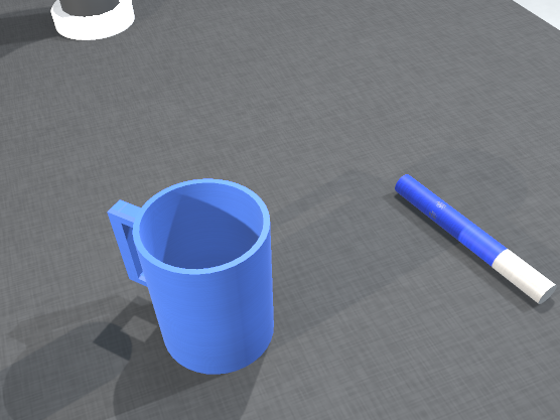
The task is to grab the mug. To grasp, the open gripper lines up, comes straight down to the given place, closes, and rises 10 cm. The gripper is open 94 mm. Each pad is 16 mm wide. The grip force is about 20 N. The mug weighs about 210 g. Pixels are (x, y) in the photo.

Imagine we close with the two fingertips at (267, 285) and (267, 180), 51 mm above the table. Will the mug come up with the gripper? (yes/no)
no
